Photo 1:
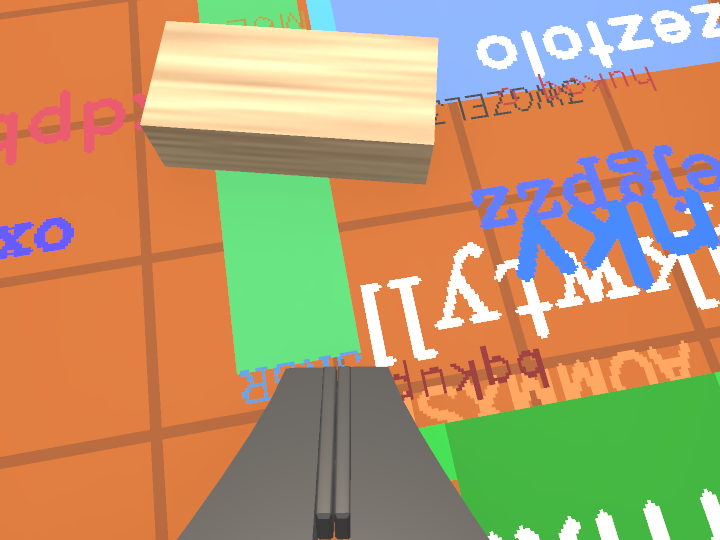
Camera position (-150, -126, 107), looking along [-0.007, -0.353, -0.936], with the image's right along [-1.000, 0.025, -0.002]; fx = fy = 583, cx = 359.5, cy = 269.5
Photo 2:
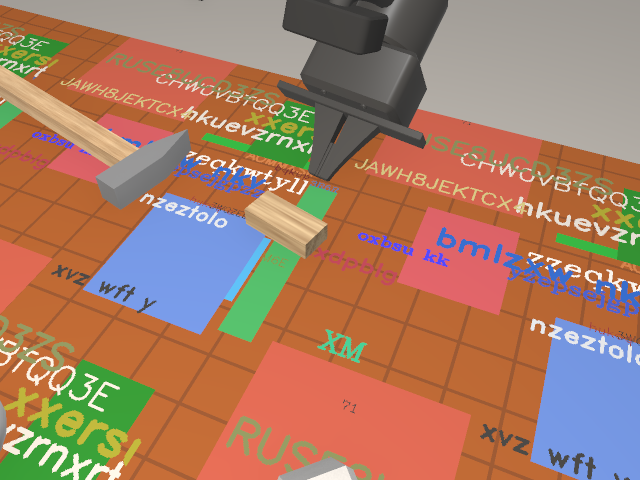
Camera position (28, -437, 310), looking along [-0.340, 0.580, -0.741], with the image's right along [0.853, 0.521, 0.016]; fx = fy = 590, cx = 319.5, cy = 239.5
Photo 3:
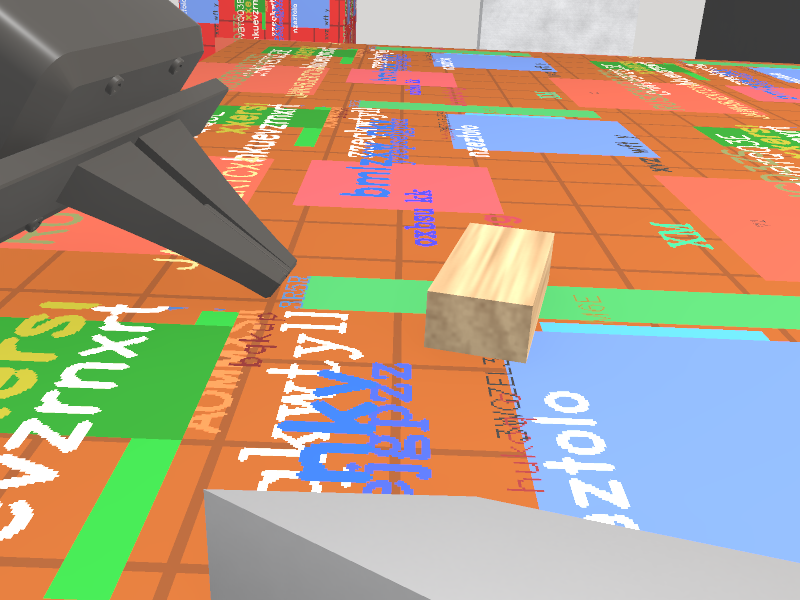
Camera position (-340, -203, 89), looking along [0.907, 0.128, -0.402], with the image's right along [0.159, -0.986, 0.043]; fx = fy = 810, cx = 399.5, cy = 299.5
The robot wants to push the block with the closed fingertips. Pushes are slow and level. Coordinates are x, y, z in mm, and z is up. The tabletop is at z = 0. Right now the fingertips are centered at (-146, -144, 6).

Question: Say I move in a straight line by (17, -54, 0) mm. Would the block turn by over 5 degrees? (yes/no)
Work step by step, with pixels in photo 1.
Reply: The push goes from (337, 376) to (252, 117).
In photo 1, it goes mostly up.
The center of mass is at (297, 104). Projected to the push's height, it's at (298, 108).
The push's line passes left of the center of mass.
Pushing up, left of the center of mass, turns it clockwise.
Answer: yes
